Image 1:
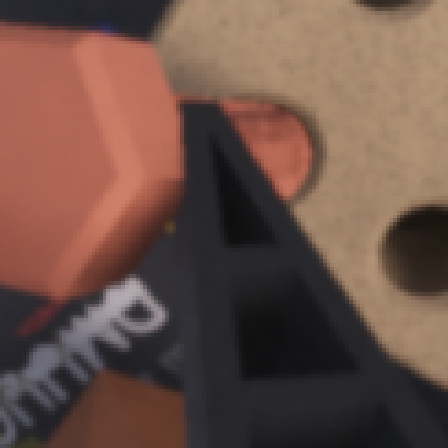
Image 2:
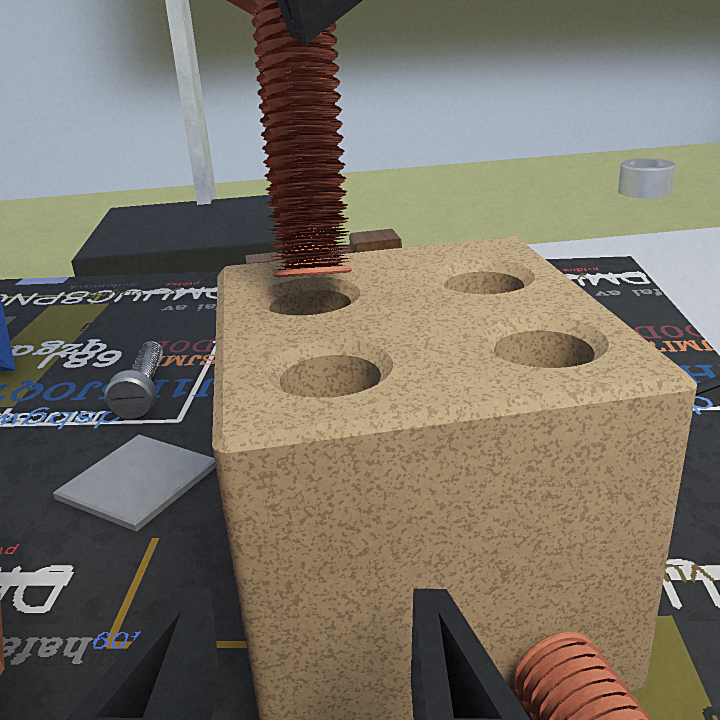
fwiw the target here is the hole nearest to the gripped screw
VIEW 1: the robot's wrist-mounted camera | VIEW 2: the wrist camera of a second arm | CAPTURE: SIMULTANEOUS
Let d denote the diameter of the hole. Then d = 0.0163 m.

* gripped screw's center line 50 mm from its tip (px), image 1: (92, 157)
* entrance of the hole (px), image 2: (309, 295)
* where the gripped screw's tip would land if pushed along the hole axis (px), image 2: (314, 294)
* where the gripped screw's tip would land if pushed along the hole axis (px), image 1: (266, 148)
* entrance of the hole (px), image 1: (261, 153)
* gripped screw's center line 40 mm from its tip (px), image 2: (297, 62)
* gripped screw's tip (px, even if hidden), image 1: (263, 155)
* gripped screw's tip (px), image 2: (312, 274)
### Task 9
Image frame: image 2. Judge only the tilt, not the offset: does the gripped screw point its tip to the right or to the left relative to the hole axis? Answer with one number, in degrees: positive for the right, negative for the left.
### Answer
-1
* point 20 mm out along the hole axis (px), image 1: (245, 187)
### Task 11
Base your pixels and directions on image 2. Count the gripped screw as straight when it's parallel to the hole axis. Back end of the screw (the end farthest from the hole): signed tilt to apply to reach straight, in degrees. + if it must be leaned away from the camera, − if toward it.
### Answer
-20°
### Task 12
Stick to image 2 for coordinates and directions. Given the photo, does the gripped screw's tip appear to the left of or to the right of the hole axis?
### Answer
right
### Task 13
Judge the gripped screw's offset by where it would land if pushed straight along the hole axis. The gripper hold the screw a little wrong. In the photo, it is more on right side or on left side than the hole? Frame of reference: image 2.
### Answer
Right side
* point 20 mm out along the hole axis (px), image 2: (300, 194)
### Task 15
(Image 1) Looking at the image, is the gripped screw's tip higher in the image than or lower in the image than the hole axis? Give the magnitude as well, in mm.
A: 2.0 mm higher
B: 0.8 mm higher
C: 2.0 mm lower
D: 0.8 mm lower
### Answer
B
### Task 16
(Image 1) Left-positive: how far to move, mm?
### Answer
0.6 mm
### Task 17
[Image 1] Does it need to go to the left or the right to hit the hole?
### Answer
left
